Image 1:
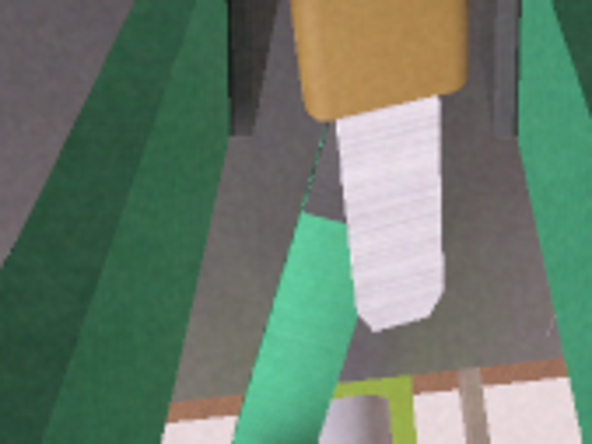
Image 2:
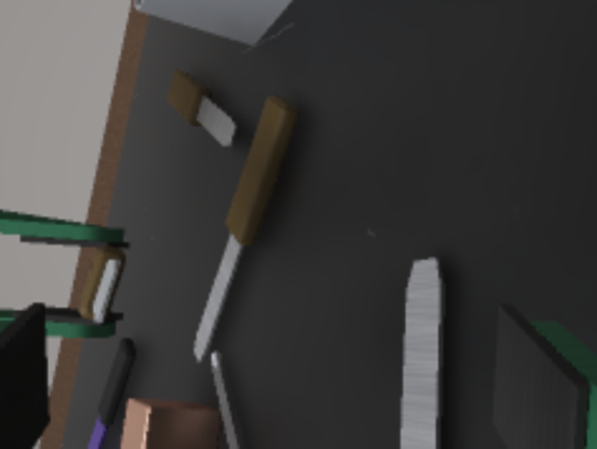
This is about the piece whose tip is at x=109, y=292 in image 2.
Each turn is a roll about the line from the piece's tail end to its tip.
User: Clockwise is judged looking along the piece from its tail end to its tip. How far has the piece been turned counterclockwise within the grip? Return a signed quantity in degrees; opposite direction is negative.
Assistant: 13

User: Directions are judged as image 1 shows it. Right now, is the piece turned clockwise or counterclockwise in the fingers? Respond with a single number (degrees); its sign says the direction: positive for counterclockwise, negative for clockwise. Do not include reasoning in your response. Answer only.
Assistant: 13

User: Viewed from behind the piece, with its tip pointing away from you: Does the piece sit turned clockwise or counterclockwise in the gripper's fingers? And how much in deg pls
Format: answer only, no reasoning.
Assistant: 13° counterclockwise
